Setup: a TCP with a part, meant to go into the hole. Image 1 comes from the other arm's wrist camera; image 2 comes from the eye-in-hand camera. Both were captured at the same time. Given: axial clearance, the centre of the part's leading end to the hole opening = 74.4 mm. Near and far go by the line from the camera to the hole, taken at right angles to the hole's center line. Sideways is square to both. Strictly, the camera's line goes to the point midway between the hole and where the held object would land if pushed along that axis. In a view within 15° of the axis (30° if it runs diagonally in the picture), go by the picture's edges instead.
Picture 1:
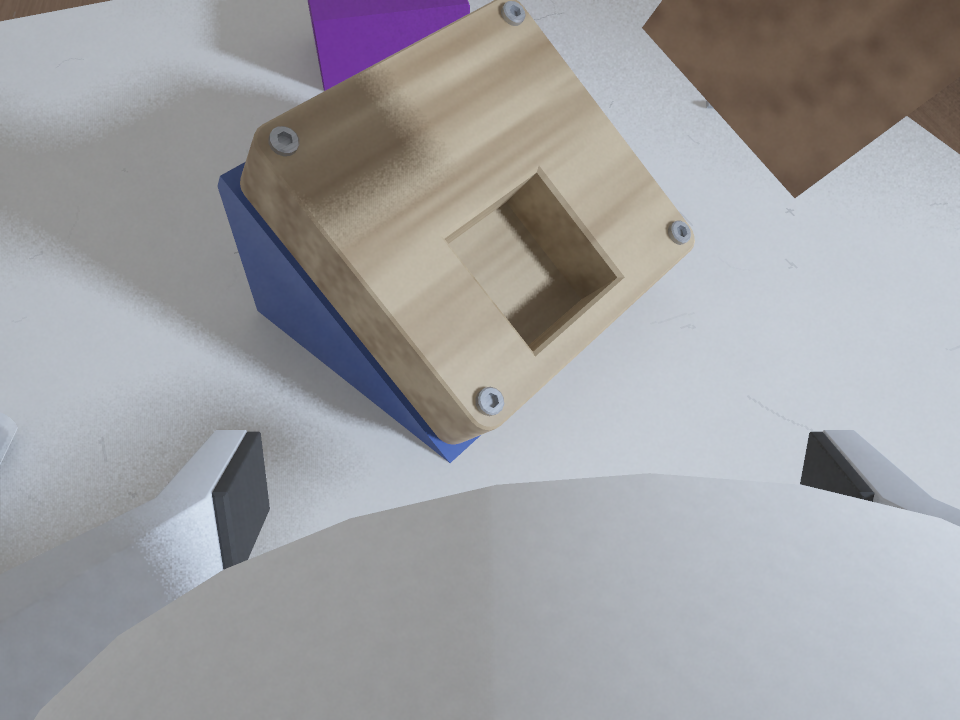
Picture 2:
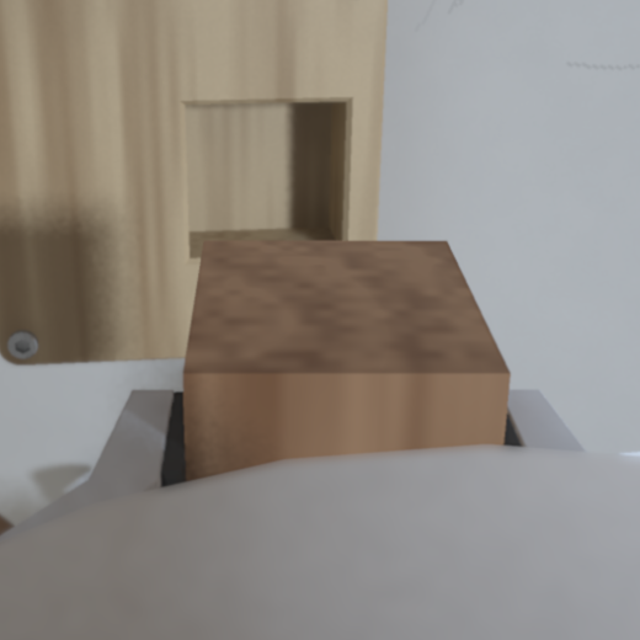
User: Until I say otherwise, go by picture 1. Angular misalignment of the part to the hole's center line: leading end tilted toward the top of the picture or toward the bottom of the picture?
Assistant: Down
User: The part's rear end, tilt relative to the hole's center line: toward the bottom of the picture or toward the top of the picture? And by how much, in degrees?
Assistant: Up, 6°
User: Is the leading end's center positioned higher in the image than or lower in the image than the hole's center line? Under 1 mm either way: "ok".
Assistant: ok
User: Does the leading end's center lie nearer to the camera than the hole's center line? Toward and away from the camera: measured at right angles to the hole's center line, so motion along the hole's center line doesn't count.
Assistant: Yes
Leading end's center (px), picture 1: (775,67)
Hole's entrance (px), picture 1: (536,257)
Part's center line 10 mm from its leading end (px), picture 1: (826,17)
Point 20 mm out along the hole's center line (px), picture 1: (583,221)
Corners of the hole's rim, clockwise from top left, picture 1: (445,236), (538,170), (619,276), (535,350)
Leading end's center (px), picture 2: (322,350)
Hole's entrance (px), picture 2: (266,182)
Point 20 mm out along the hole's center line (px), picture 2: (279,214)
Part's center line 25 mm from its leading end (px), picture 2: (334,450)
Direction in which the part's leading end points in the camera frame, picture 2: [0.00, -0.39, 0.92]
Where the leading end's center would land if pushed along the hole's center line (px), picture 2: (263,187)
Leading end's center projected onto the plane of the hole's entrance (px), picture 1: (532,256)
